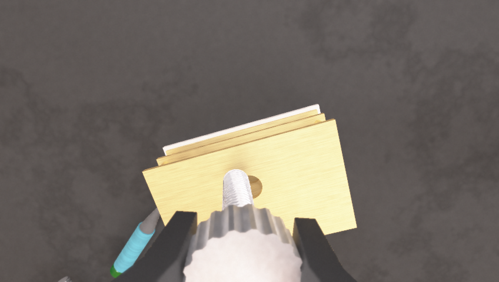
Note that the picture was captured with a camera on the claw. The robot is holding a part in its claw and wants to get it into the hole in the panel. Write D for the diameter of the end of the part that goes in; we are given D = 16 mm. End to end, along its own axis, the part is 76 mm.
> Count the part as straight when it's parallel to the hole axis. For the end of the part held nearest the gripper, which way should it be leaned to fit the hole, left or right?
left

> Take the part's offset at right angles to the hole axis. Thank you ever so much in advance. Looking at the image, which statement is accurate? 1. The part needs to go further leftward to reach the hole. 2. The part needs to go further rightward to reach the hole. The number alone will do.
2

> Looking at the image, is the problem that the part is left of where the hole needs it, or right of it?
It's left of it.

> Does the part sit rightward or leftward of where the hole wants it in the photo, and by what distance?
Leftward, 9 mm

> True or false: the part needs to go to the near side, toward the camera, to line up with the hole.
False

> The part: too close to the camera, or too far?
Too close
